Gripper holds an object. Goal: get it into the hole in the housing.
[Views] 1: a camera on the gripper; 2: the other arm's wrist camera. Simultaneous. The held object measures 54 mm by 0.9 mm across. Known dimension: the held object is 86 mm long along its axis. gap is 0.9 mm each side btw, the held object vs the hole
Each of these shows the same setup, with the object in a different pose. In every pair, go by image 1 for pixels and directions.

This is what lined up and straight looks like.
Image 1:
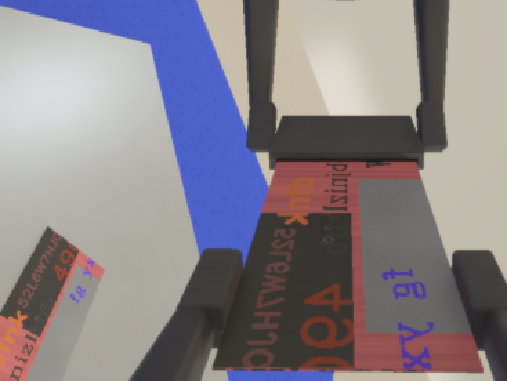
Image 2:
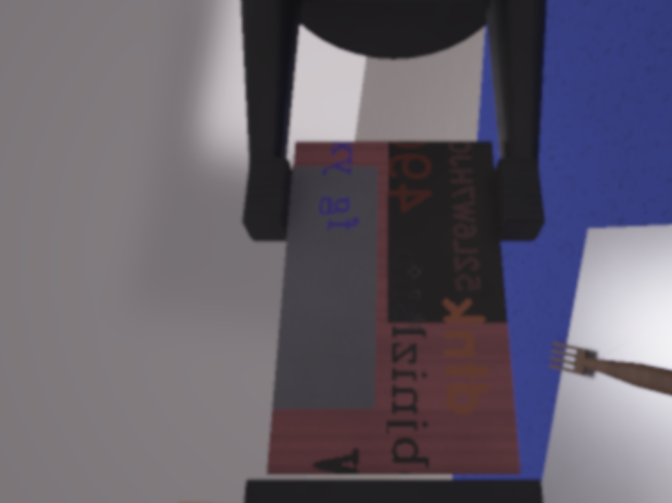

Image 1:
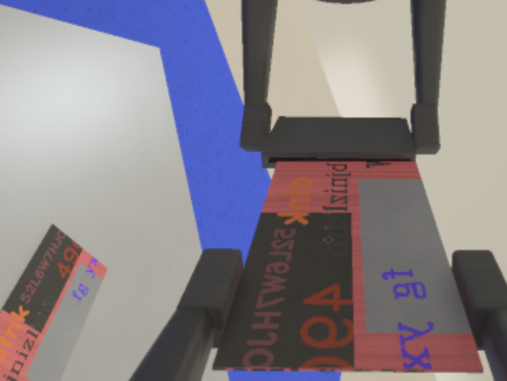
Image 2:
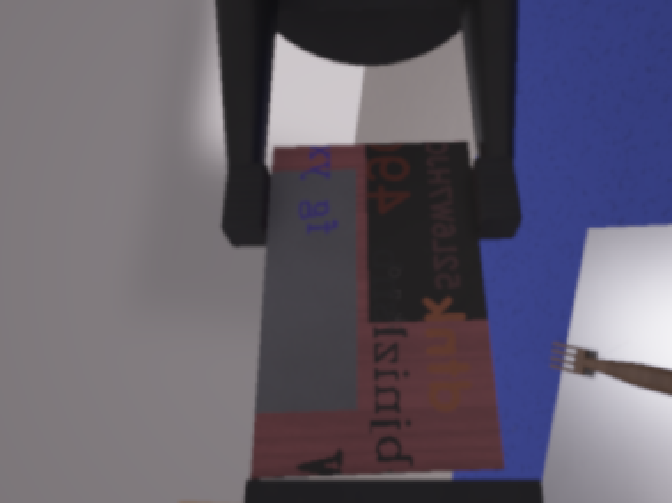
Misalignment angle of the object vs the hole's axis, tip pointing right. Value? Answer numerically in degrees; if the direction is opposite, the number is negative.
-2
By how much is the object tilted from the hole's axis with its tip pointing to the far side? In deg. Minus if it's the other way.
-1
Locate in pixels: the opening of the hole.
(338, 161)

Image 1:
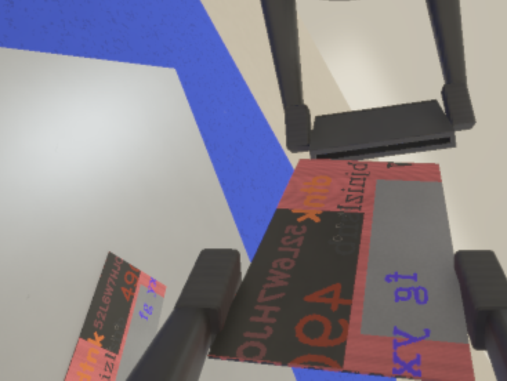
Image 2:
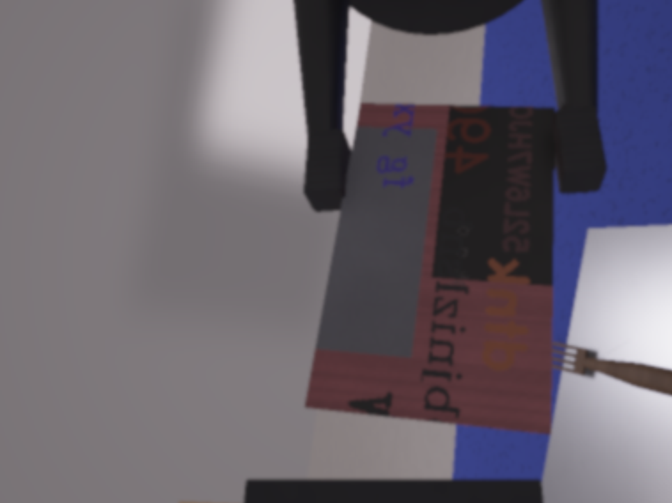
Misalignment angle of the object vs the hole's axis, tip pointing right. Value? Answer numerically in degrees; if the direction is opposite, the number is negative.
+7
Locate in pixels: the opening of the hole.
(382, 149)

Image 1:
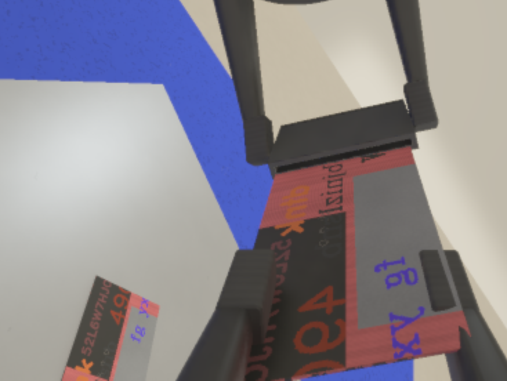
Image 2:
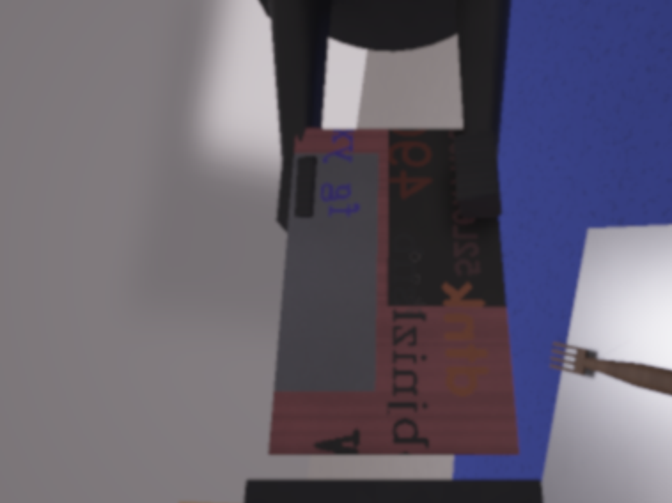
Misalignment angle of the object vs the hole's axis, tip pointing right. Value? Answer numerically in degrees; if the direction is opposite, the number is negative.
0
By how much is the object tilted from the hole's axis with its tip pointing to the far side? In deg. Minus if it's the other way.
0
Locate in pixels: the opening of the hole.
(342, 156)

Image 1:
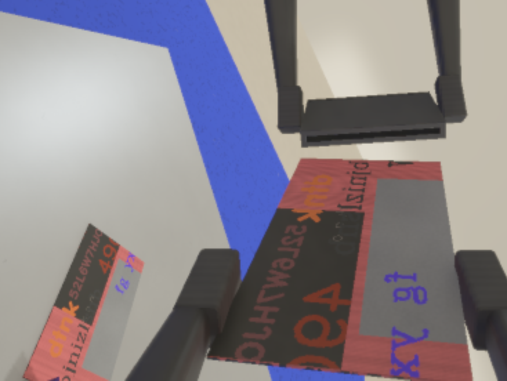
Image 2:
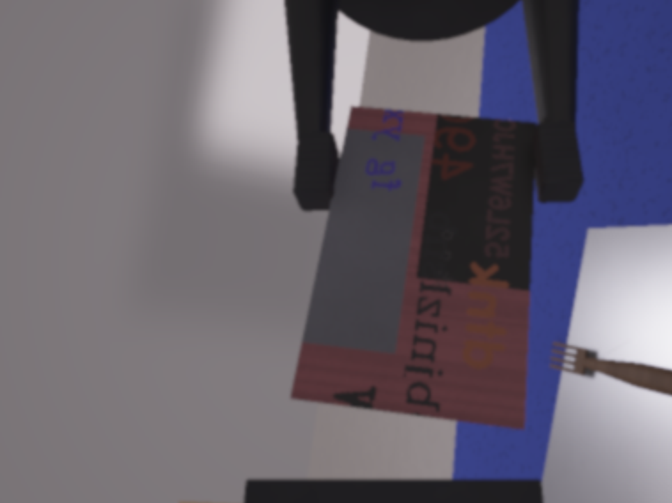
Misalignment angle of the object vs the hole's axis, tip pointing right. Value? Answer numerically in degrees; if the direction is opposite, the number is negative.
+8
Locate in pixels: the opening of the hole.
(373, 135)

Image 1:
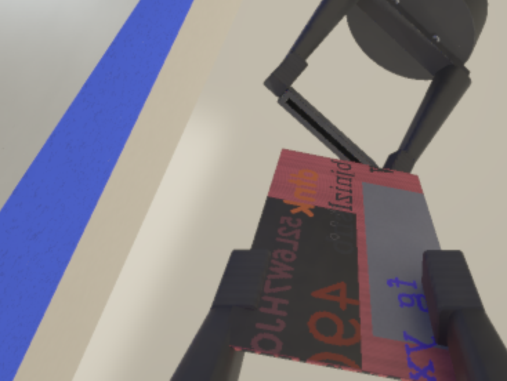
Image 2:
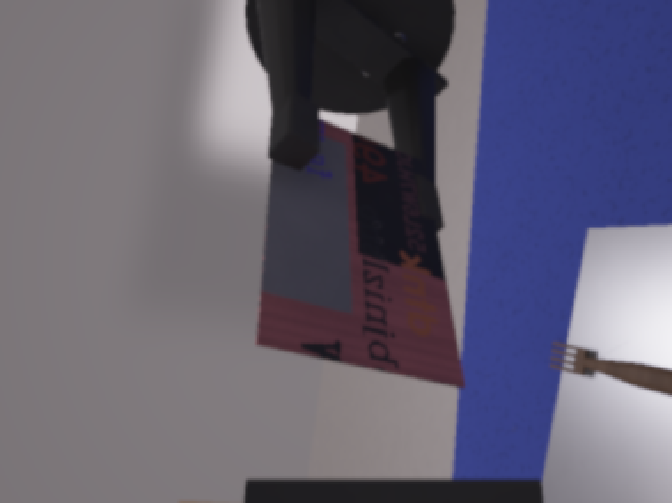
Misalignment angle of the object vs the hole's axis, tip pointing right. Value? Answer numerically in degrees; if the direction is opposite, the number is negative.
+7
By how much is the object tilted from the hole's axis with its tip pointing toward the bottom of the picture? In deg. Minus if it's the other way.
-15
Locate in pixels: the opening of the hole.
(333, 141)
